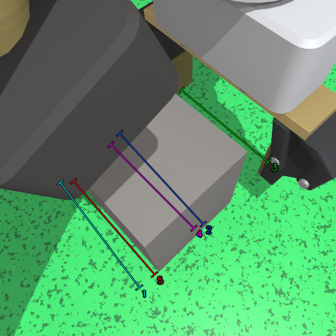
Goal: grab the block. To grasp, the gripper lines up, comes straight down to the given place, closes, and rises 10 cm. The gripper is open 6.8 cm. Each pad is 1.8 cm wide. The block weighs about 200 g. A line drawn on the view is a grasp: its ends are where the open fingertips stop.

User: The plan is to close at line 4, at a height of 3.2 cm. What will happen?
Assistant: It's held firmly, and lifts cleanly.
